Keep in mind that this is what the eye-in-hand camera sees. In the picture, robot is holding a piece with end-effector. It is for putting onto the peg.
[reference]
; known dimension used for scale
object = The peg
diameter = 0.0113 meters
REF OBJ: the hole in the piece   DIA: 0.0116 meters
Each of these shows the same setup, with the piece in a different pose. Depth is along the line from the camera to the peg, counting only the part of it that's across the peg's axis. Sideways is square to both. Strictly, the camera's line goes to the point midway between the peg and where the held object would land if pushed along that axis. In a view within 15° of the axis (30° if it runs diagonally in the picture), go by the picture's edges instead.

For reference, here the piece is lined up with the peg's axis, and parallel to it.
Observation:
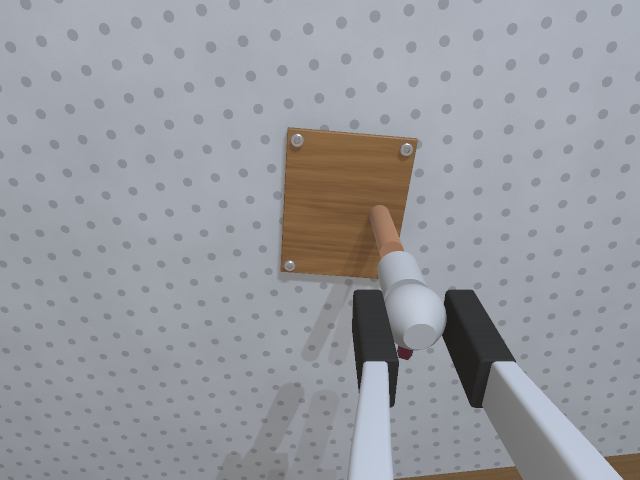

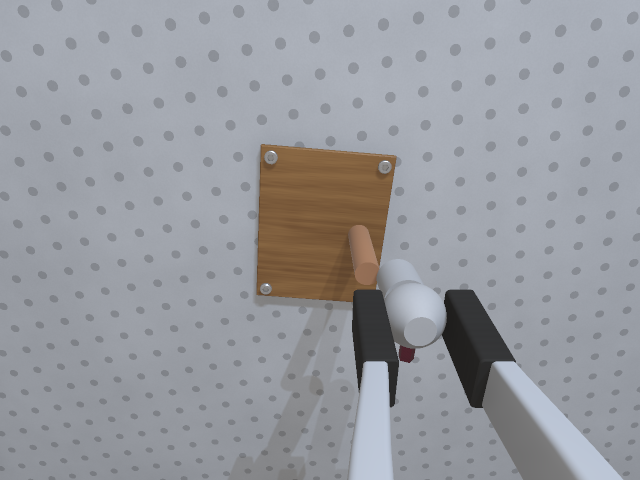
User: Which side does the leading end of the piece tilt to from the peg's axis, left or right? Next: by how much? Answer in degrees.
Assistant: 1 deg left
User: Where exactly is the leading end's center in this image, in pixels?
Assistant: [396, 277]
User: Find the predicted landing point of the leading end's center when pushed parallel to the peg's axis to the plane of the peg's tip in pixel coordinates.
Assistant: [396, 276]

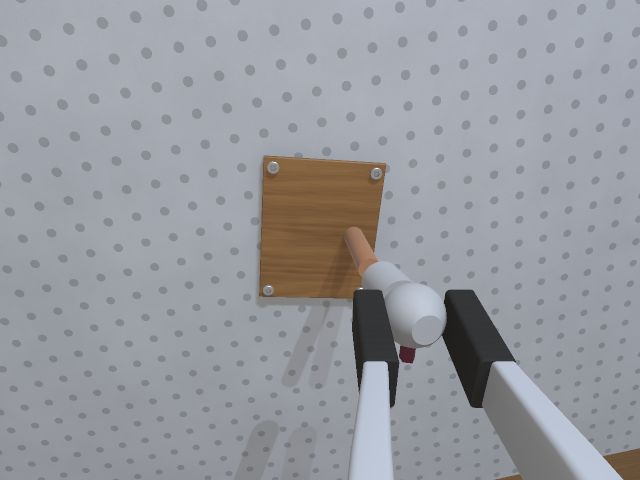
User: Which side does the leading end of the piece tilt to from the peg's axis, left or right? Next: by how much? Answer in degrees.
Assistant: 8 deg left
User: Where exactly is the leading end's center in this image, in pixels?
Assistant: [380, 280]
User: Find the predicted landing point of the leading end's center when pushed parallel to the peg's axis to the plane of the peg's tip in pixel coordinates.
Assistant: [370, 259]
